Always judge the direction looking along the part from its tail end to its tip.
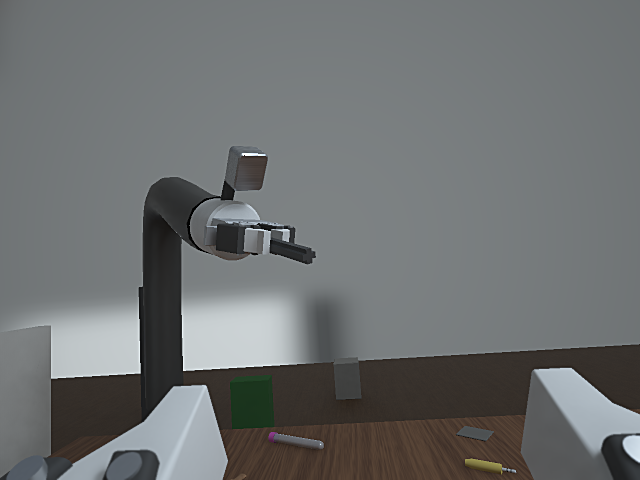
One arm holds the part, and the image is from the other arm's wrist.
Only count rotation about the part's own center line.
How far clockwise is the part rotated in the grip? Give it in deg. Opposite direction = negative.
12

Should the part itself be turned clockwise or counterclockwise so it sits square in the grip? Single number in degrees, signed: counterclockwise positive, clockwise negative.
12
